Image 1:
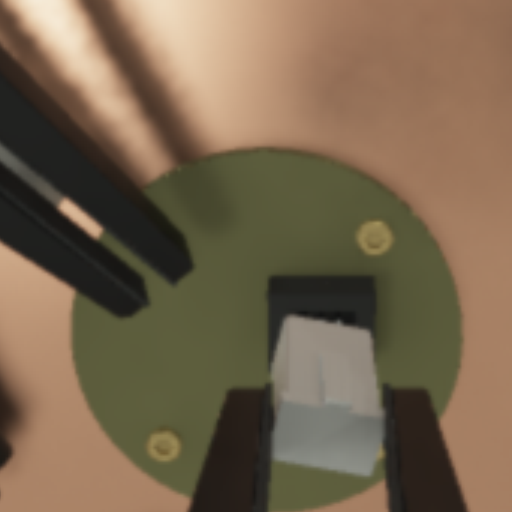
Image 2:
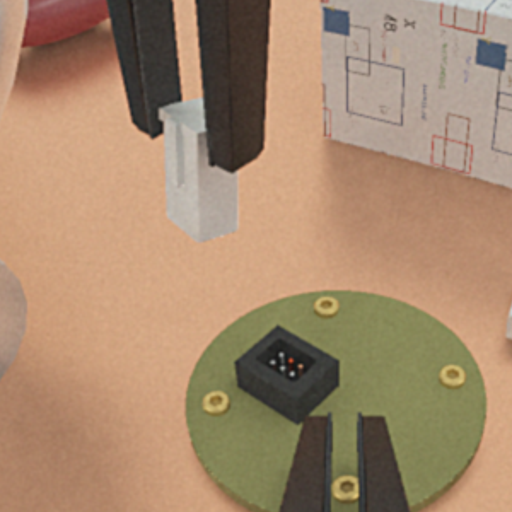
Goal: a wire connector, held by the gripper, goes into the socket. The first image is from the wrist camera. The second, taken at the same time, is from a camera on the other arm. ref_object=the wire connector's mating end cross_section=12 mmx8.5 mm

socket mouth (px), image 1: (321, 333)
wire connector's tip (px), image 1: (321, 347)
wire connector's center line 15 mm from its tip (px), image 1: (325, 410)
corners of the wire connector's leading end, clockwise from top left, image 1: (285, 313), (371, 330), (356, 380), (272, 364)
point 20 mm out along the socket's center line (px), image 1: (321, 379)
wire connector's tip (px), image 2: (201, 223)
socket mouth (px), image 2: (286, 359)
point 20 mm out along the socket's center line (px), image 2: (281, 297)
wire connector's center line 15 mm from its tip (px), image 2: (200, 148)
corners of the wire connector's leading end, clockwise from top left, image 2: (165, 216), (205, 204), (239, 231), (198, 244)
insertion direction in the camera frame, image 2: [0.00, 0.68, 0.73]
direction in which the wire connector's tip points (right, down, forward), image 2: [-0.07, 0.79, 0.61]
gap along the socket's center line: 51.9 mm
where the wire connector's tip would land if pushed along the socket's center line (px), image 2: (230, 408)
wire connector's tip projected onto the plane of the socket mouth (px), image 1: (322, 233)

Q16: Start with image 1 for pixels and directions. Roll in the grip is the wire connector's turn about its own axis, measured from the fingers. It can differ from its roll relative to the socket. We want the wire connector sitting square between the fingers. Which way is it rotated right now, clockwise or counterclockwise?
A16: Right now it's rotated clockwise, by 14°.

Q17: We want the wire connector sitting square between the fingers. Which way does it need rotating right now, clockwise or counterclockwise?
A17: It needs rotating counterclockwise, by 14°.

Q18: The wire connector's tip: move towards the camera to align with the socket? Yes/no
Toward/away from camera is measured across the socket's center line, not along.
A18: no

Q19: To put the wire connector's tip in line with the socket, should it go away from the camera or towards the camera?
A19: away

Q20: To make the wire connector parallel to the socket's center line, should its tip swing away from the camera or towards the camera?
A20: away

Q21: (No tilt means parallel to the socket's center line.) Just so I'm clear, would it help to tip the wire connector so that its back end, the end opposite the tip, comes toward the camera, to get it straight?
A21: Yes

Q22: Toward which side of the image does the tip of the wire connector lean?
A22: Left

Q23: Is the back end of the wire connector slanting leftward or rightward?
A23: It slants rightward.

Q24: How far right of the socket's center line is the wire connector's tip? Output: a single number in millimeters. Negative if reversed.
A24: 0.0

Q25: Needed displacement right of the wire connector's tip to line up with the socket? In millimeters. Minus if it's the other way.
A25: 0.0

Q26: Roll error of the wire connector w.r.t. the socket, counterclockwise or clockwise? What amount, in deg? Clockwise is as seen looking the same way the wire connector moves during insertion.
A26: 14° clockwise

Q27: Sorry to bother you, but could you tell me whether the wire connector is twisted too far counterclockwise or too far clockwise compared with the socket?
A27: Clockwise

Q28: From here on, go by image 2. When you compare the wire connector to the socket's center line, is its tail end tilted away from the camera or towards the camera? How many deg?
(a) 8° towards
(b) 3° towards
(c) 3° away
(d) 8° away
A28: d

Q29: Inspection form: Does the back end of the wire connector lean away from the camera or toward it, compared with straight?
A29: The back end leans 8° away from the camera.
